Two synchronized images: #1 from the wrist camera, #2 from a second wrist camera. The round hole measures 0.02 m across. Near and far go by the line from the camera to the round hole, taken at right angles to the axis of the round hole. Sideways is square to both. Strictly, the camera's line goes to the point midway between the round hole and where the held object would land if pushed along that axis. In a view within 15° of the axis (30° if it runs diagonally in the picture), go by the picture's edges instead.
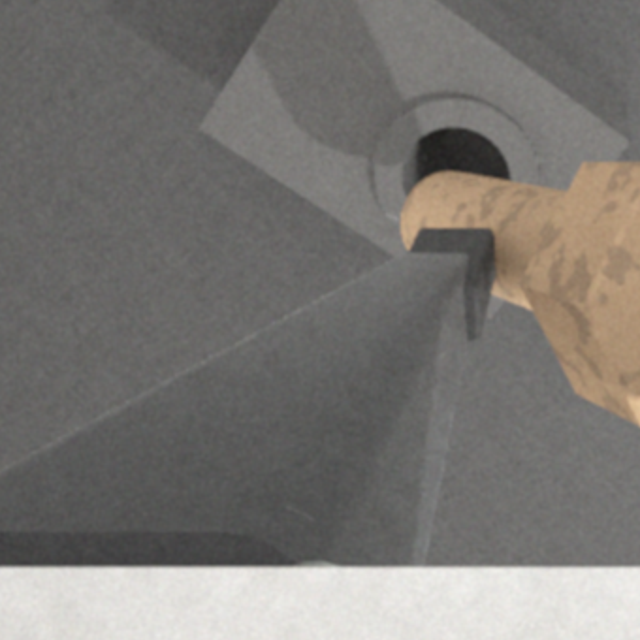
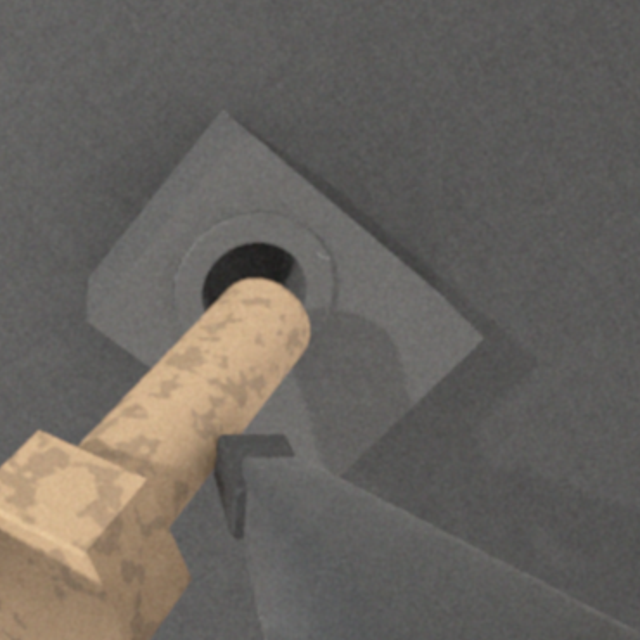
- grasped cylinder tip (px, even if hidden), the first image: [446, 221]
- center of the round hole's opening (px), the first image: [456, 179]
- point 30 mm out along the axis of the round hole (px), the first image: [430, 239]
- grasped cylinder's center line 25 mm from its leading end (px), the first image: [512, 239]
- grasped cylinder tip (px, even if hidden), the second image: [265, 320]
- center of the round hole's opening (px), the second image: [254, 293]
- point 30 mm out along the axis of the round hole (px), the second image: [280, 353]
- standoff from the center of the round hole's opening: 18.1 mm
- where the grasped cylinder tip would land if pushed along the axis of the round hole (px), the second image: [250, 286]
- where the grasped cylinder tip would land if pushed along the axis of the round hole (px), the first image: [460, 186]
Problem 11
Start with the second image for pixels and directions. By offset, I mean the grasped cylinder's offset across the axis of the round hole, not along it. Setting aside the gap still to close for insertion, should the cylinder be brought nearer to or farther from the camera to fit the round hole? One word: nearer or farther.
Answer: farther
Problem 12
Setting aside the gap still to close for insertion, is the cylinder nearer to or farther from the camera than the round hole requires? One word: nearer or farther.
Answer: nearer
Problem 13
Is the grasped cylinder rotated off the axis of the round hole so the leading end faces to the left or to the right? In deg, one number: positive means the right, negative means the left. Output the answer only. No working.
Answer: +33
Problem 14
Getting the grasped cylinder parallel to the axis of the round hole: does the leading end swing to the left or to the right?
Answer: left
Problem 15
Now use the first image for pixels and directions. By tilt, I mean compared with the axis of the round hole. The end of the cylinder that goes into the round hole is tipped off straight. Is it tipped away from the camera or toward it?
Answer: away
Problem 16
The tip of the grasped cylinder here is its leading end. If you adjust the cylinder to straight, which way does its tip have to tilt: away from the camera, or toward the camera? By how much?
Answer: Toward the camera, 25 degrees
